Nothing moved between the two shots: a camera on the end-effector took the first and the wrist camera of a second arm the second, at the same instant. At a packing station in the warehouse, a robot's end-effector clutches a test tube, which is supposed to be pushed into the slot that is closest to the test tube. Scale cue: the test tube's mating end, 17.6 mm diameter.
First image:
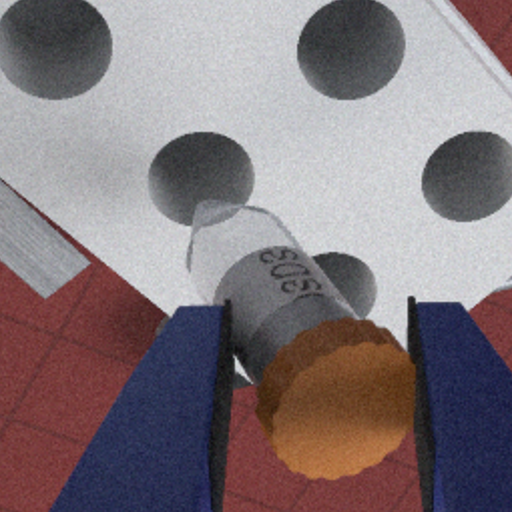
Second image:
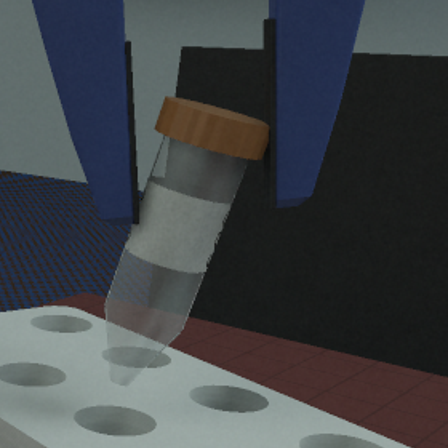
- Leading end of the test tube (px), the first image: (207, 210)
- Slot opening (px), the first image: (201, 180)
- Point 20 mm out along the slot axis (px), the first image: (213, 236)
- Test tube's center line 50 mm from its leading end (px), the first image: (321, 373)
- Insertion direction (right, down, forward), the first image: [-0.19, -0.48, 0.86]
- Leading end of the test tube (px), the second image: (119, 381)
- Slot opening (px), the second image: (114, 420)
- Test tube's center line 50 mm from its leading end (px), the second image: (201, 159)
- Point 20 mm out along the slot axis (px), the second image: (125, 336)
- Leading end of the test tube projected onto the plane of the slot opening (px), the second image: (114, 421)
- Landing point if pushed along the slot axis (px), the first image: (201, 184)

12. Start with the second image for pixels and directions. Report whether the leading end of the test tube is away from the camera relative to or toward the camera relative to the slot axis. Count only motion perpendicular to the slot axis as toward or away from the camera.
Toward

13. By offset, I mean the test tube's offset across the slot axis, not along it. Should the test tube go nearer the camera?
No

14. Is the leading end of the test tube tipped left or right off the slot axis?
Left

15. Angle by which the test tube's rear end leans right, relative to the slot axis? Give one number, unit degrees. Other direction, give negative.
12

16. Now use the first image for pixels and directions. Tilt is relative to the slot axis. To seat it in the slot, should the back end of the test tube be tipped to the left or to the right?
left

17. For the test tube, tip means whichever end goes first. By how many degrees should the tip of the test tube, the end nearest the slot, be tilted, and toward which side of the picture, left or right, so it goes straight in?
12° to the right
